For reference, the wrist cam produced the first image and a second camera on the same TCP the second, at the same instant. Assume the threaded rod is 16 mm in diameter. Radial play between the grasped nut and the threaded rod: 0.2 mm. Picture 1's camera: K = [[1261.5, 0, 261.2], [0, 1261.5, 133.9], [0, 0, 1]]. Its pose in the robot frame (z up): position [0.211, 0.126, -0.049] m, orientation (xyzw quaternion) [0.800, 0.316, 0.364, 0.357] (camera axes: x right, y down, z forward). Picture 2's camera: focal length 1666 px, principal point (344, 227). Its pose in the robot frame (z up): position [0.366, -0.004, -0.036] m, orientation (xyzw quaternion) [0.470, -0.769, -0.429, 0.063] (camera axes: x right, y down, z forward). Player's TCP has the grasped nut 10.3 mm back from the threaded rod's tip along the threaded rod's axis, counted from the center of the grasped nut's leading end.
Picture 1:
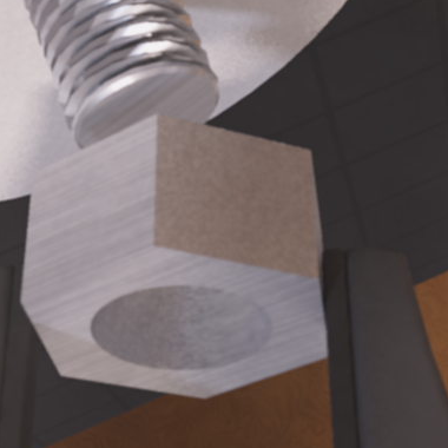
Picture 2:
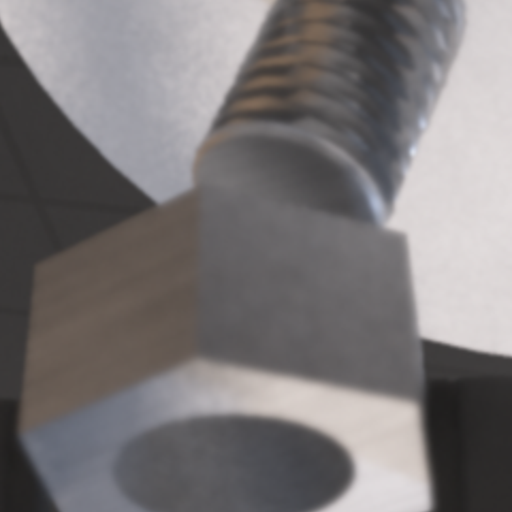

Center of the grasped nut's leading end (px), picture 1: (183, 203)
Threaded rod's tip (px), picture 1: (148, 118)
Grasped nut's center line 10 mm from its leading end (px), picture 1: (182, 294)
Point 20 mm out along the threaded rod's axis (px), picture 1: (216, 289)
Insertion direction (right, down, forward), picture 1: [-0.36, -0.80, 0.48]
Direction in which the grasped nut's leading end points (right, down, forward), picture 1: [-0.03, -0.81, 0.59]
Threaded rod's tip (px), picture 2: (285, 203)
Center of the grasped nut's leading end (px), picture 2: (236, 304)
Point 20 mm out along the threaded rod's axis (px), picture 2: (188, 411)
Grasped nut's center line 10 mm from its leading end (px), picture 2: (235, 426)
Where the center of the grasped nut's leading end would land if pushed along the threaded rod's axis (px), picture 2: (284, 203)
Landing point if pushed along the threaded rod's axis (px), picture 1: (149, 118)

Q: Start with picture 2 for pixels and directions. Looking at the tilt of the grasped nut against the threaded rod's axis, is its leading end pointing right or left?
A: Left

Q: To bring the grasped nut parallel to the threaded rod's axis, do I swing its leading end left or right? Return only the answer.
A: Right

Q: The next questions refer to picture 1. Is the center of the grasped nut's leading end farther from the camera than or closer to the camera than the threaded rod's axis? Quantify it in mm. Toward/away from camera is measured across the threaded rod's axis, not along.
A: 0 mm
